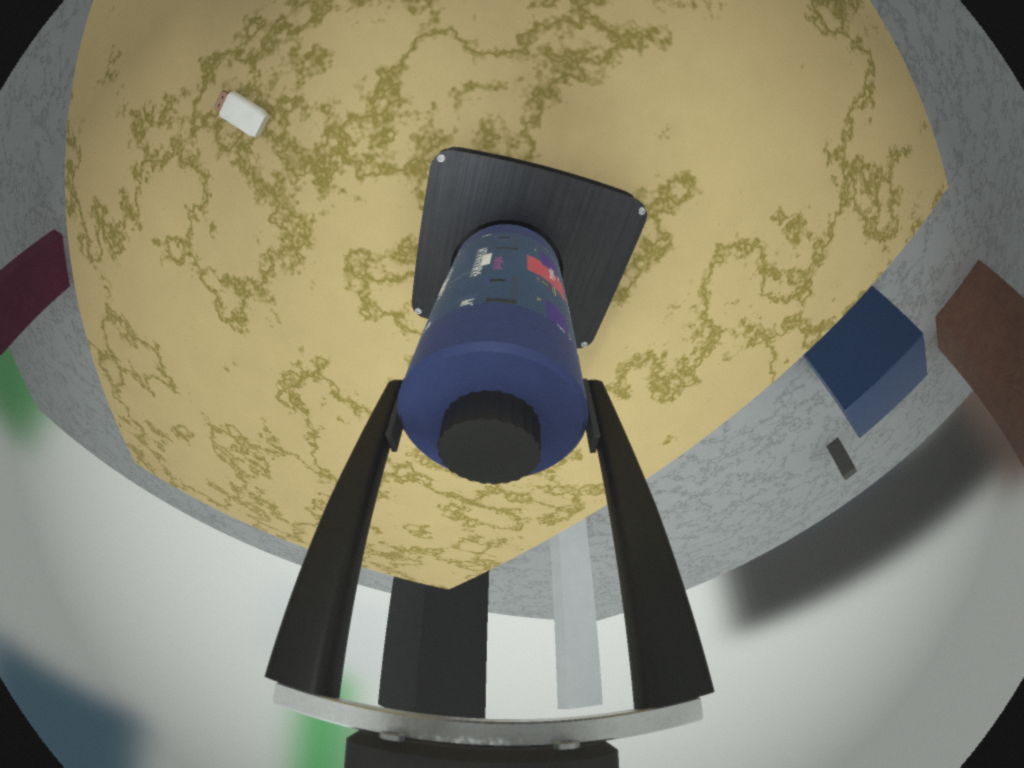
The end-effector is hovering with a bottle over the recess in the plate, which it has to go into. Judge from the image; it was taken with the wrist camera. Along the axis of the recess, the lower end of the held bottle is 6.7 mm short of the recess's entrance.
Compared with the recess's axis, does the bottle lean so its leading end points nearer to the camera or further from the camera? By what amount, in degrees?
2.3° further
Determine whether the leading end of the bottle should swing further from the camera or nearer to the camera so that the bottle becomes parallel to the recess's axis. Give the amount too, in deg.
2.3° nearer
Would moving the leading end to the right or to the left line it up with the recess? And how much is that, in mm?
0 mm
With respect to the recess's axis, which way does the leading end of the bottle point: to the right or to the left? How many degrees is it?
1.6° right
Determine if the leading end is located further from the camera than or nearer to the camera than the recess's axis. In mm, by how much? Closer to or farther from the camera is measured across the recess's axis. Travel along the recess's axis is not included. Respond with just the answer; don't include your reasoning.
3 mm nearer
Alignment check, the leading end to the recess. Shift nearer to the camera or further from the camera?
further
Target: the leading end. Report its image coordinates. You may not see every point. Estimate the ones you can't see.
(506, 273)
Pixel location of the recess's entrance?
(506, 273)
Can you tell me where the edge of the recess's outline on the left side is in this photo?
(450, 272)
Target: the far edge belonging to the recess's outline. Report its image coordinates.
(505, 320)
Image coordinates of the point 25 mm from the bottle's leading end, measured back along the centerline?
(504, 291)
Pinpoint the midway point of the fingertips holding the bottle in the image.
(494, 386)
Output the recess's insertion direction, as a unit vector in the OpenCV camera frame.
[0.00, -0.68, 0.74]
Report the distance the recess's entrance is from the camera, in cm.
23.3 cm
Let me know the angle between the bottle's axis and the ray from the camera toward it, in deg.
23.1
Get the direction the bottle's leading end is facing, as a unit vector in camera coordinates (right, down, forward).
[0.03, -0.64, 0.76]
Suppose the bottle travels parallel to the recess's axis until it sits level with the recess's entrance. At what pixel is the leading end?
(506, 269)
